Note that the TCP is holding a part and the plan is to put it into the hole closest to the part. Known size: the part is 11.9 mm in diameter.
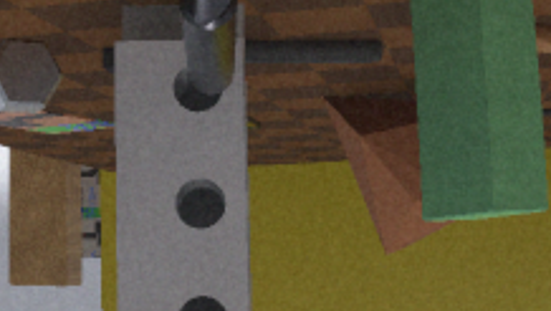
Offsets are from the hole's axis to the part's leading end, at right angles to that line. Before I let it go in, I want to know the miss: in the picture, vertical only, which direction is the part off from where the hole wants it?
Up

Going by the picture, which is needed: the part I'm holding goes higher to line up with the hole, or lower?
lower

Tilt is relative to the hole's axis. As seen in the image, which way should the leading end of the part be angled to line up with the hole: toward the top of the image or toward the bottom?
top

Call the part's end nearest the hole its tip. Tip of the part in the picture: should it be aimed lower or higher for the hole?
higher

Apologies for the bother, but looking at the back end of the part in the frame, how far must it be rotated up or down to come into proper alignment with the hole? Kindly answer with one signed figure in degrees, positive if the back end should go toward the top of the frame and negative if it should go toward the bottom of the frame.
-4°

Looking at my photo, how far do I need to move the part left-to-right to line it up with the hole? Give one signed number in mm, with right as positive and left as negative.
-3.6 mm

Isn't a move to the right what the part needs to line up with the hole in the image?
No

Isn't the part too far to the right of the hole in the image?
Yes
